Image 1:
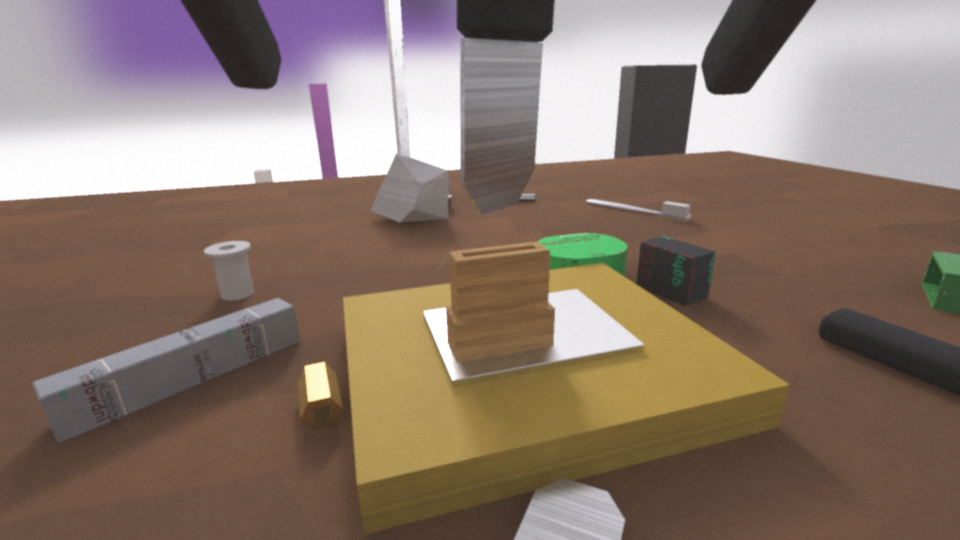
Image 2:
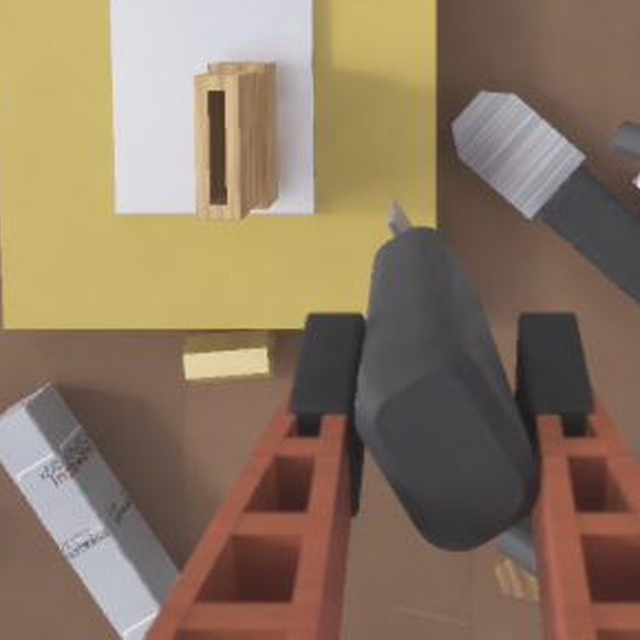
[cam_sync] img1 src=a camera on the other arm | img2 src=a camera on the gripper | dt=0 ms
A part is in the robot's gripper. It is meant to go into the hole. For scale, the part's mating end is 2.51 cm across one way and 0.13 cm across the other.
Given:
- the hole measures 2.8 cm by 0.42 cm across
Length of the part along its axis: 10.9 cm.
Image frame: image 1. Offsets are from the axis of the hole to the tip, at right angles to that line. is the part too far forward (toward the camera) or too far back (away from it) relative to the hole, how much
too far forward, 52.9 mm

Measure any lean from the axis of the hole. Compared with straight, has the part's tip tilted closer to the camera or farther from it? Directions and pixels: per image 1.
Farther from the camera.

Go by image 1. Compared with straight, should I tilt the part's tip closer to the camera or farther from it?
Closer to the camera.

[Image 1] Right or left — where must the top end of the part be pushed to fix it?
It must be pushed to the left.
